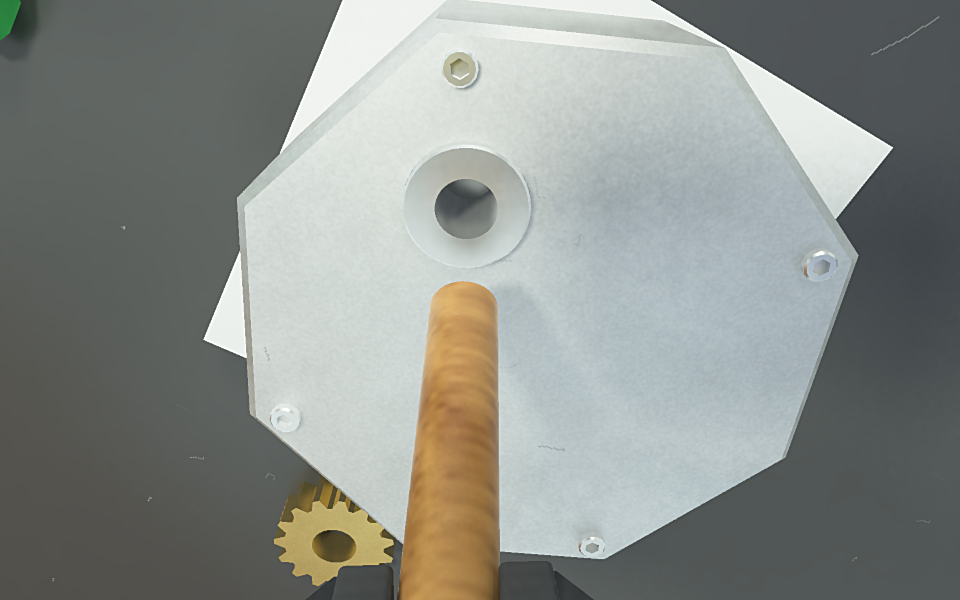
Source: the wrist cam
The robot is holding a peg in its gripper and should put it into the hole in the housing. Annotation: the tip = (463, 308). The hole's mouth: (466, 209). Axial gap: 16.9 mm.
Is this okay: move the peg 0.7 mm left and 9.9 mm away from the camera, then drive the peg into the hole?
Not yet. That move goes the wrong way. Swing the peg's tail end 11° towards the camera, pivoting on its tip. Move the peg 0.7 mm left and 9.9 mm towards the camera. Then guide it straight in.
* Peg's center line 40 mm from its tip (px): (451, 538)
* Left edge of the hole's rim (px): (434, 207)
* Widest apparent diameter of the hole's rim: 63 px
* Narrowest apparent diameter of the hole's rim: 60 px
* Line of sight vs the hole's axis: 20°
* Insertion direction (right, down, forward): [0.01, -0.45, 0.89]
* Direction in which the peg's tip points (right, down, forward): [0.01, -0.62, 0.79]
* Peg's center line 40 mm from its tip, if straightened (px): (453, 487)
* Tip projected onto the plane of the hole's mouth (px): (466, 263)
